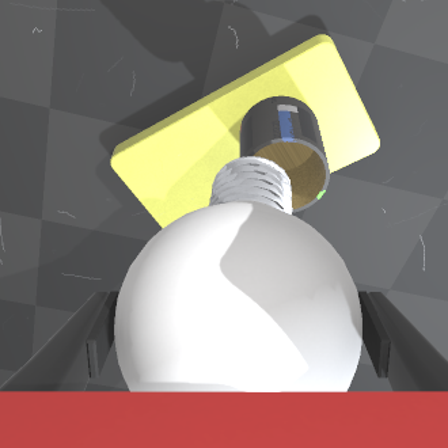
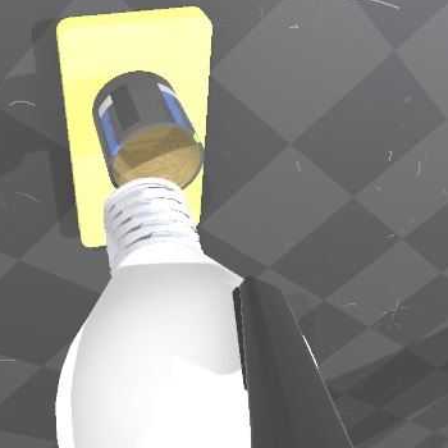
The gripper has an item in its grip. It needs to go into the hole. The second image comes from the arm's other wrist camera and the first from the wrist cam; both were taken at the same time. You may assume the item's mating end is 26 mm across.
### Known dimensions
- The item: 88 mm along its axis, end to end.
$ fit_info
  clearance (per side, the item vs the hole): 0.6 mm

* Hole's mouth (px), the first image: (284, 177)
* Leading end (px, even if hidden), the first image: (252, 189)
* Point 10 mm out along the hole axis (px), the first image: (287, 194)
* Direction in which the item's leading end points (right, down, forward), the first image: [0.08, -0.58, 0.81]
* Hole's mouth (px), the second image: (157, 163)
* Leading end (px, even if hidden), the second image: (144, 206)
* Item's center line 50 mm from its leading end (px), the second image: (180, 361)
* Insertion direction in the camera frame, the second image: [-0.27, -0.57, 0.77]
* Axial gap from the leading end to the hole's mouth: 7.6 mm
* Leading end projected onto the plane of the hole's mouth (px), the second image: (138, 190)
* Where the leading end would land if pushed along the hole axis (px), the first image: (251, 176)
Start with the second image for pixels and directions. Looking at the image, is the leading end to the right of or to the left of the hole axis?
Left
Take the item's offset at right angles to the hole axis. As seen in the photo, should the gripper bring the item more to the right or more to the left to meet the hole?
It should bring it more to the right.
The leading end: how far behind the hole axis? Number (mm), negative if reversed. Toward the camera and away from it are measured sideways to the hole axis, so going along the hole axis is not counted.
7.5
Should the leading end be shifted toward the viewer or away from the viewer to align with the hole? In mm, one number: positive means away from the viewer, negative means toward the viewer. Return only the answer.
-7.5
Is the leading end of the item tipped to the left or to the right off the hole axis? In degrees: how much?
Right, 4°
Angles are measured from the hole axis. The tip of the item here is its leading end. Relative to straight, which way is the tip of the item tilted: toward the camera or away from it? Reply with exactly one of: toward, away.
toward
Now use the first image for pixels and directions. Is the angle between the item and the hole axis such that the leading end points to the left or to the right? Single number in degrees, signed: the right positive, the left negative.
4
